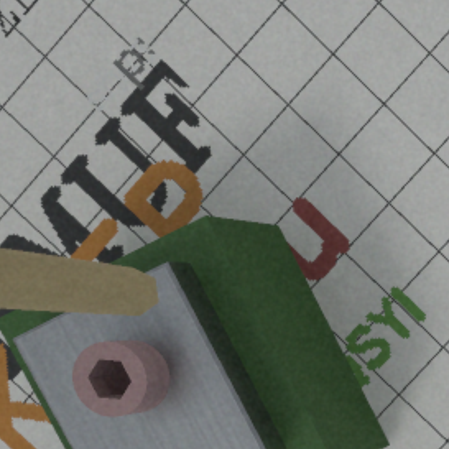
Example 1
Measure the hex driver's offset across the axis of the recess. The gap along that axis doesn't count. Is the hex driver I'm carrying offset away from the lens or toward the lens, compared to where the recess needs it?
It's offset toward the lens.
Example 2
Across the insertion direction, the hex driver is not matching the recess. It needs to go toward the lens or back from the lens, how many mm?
Back from the lens, 23.3 mm.
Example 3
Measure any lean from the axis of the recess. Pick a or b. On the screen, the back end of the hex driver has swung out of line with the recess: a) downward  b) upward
b
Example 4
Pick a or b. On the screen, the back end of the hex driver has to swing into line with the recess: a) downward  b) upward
a
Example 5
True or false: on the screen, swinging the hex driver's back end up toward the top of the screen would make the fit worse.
True
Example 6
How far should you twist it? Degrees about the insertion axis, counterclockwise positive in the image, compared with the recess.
+20
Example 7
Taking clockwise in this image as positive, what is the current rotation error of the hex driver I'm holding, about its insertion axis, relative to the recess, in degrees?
+20°
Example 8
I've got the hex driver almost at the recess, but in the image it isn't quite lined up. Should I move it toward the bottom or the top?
bottom
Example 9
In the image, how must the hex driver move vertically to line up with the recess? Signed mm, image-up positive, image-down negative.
-11.8 mm
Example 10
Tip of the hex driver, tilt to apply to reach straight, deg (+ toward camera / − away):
5°
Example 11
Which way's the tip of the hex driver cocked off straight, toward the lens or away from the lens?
Away
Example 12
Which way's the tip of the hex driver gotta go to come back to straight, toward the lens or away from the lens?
Toward
